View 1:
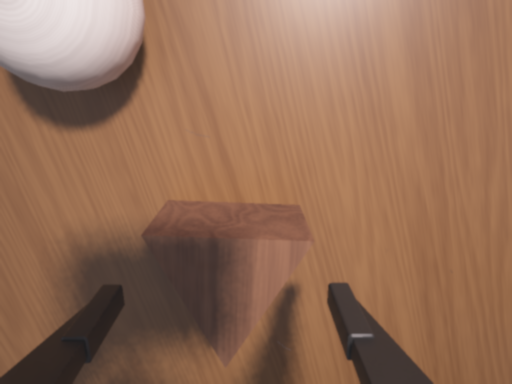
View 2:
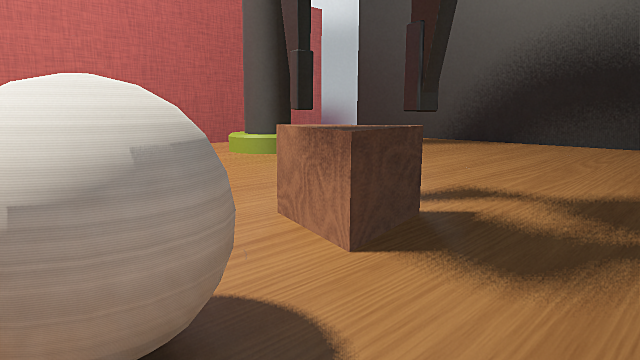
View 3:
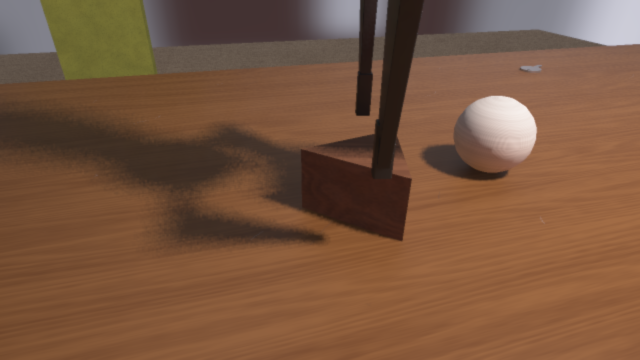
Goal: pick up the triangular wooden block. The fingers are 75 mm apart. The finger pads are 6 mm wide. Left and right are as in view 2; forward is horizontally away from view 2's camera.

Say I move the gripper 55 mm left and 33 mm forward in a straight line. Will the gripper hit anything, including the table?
No
